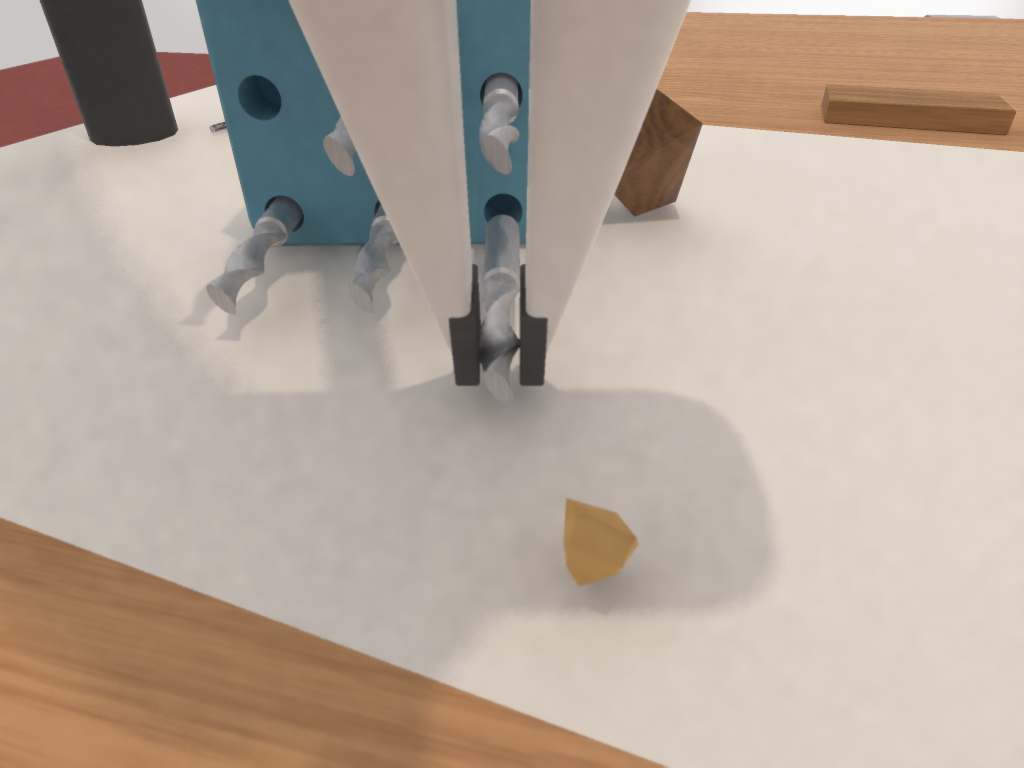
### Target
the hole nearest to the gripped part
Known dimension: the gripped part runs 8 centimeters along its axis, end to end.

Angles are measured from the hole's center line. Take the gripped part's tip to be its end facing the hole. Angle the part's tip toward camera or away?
away

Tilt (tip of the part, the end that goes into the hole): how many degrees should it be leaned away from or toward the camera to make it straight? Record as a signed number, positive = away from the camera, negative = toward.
2°

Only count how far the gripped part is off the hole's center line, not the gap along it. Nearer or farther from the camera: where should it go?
farther

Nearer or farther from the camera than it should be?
nearer
